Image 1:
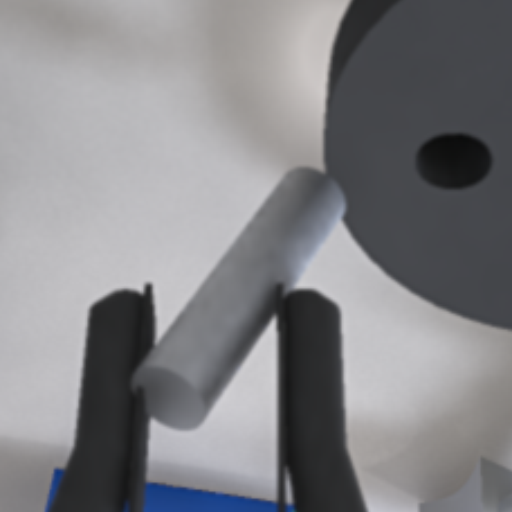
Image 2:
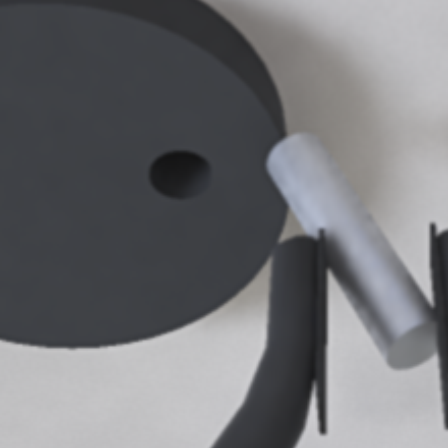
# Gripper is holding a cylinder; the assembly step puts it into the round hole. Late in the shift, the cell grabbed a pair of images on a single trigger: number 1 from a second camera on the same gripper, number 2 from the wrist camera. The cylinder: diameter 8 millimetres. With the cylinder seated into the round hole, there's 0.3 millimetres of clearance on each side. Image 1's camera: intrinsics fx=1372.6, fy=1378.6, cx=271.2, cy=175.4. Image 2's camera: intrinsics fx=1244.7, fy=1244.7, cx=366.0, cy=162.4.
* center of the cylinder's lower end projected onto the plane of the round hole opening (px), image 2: [293, 143]
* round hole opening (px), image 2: [181, 175]
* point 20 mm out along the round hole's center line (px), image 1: [457, 295]
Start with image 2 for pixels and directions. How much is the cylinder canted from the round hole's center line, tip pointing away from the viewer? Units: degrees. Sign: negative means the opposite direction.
-5
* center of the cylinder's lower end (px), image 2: [295, 156]
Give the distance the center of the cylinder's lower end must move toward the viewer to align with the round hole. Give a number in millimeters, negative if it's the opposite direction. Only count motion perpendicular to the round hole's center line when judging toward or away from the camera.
-5.0
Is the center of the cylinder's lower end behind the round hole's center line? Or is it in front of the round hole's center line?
in front
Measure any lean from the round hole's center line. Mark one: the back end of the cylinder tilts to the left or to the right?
right
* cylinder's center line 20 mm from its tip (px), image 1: [234, 305]
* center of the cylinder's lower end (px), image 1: [312, 196]
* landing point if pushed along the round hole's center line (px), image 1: [313, 179]
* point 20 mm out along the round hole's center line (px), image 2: [178, 280]
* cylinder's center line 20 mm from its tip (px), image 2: [362, 260]
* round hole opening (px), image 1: [453, 161]
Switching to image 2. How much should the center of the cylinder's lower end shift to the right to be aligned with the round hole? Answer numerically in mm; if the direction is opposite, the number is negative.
-15.2
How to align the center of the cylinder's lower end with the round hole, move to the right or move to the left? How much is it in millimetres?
15.2 mm left
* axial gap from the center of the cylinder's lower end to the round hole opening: 2.8 mm
